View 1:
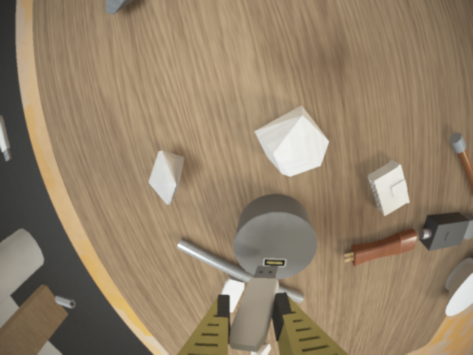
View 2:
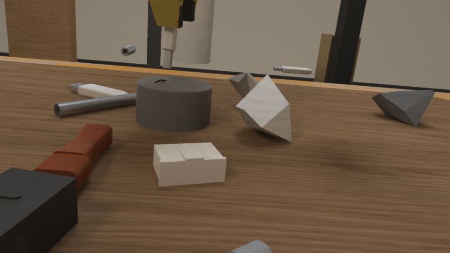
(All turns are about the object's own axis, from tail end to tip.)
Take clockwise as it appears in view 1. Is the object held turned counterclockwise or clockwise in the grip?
counterclockwise
